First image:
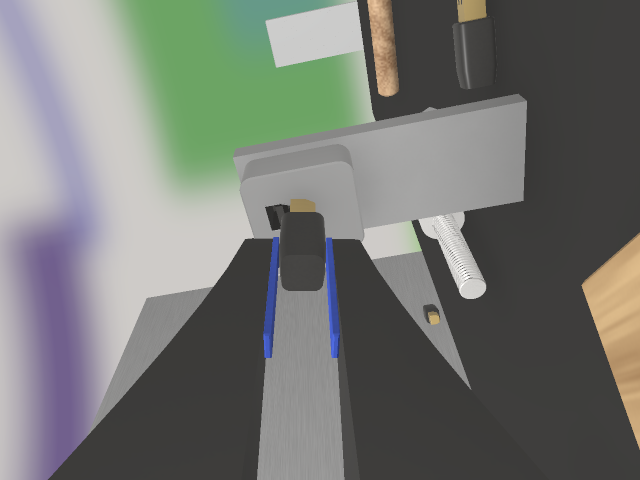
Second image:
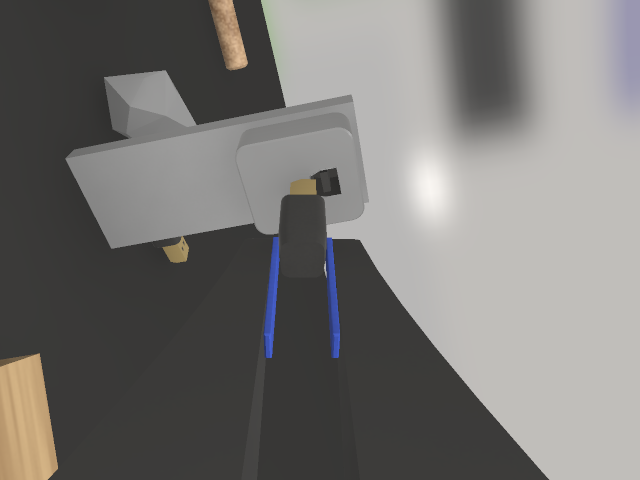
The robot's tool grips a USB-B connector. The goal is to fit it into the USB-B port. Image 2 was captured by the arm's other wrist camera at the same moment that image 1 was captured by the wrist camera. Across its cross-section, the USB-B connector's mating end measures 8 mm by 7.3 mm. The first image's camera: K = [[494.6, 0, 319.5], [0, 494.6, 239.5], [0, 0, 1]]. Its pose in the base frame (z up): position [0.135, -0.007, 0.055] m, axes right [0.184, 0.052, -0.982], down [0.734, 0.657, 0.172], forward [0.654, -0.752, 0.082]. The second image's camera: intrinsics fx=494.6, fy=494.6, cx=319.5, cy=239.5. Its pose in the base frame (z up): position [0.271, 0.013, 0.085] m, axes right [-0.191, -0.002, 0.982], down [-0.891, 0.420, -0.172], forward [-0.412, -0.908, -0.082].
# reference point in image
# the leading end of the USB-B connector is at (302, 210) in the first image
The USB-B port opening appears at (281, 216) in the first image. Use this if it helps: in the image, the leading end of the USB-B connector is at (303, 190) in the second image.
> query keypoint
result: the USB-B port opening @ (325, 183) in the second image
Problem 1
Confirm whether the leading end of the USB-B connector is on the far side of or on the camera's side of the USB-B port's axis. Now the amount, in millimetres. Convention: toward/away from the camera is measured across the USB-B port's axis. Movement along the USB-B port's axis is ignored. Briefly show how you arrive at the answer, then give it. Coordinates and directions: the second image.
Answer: The second image: tip at (303, 190), USB-B port at (325, 183)
The first image: tip at (302, 210), USB-B port at (281, 216)
Let g be the gap along the axis, d the offset away from the second image's camera, and s the offset to the right in the second image
s ≈ -6.7 mm
In the second image it looks 1.6 mm out along the axis: 0.45 g + 0.89 d + 0.05 s = 1.6
In the first image it looks -2.4 mm out along the axis: 0.51 g - 0.85 d + 0.12 s = -2.4
Solving: g = 0.3 mm, d = 2.0 mm
Answer: 2.0 mm to the far side

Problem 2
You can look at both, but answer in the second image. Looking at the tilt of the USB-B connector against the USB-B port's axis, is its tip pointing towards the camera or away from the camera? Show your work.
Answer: If it were straight, the USB-B connector would be seen about 27° from end-on
It's seen about 30° from end-on
Its tail end leans 30 - 27 = 3° away from the camera, so its tip points towards the camera
Answer: towards

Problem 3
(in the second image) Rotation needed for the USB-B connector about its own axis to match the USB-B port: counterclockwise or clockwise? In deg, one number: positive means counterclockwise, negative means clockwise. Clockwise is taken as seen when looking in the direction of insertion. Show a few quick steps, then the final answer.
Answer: Across its tip, its midline runs from (290, 190) to (315, 191)
Matched to the USB-B port, that would run from (290, 193) to (315, 188)
So it's rolled about 12° clockwise
Answer: +12

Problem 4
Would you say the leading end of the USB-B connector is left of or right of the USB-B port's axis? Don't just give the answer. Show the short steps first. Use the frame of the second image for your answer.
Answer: Tip at (303, 190), USB-B port at (325, 183)
Gap along the axis ≈ 0.3 mm
Pushed straight in, it lands at (303, 190)
Its miss has a component of 22.8 px left
Scale that way ≈ 3.42 px/mm
Offset = 22.8 / 3.42 = 6.7 mm
Answer: left
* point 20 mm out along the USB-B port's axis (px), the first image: (278, 254)
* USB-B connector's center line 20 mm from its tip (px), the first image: (302, 245)
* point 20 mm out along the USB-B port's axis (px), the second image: (328, 218)
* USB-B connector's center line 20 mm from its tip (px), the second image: (302, 229)
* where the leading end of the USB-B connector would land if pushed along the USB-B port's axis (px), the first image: (302, 210)

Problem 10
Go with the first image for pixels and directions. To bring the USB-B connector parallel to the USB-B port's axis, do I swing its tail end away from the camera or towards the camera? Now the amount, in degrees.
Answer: 2° away

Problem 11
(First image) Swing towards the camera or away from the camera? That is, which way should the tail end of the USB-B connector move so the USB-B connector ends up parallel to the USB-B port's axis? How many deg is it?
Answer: 2° away
